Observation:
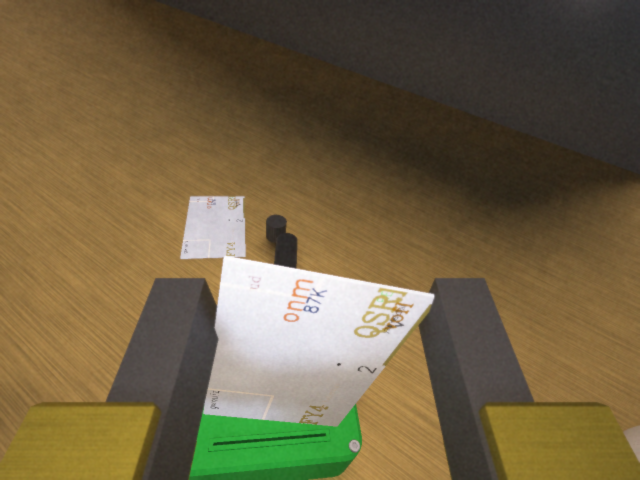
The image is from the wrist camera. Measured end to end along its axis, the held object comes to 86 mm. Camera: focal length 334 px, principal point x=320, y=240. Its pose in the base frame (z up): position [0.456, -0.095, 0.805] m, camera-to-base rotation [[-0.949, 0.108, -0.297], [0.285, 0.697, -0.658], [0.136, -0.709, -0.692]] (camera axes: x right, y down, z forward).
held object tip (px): x=272, y=419
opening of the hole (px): x=271, y=439
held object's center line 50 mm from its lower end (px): x=302, y=355
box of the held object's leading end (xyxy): [206, 412, 333, 426]
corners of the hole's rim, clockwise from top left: x=215, y=442, x=323, y=433, x=323, y=436, x=215, y=445
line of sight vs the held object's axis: 22°
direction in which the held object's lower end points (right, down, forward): [-0.27, 0.73, 0.63]
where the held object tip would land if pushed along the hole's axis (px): x=269, y=446
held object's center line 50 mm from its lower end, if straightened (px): x=279, y=362
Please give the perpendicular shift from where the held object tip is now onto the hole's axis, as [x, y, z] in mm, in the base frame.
[-1.3, -3.0, 0.0]
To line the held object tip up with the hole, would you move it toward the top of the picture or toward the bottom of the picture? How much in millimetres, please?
up, 3 mm
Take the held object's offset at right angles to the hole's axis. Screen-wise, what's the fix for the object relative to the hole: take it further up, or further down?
Take it further up on the screen.
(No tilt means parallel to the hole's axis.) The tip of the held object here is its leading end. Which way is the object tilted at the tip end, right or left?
Left
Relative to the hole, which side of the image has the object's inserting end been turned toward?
Left
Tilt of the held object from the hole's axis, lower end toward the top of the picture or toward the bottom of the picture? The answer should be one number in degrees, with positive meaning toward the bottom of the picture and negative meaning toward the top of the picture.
4
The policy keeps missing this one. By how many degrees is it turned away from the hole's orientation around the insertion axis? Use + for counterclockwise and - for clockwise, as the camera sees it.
-6°
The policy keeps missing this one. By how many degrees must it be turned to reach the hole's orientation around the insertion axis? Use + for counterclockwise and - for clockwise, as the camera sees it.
6°
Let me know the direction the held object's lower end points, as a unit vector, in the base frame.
[0.15, 0.02, -0.99]
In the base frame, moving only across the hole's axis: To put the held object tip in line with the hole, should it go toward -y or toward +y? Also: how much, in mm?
-y, 3 mm
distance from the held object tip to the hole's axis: 3 mm
